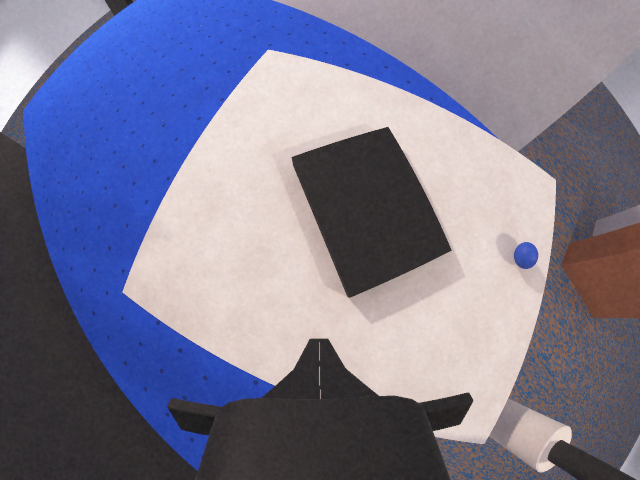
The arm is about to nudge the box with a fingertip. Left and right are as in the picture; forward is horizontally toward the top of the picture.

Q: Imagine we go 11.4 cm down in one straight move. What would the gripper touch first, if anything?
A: Nothing
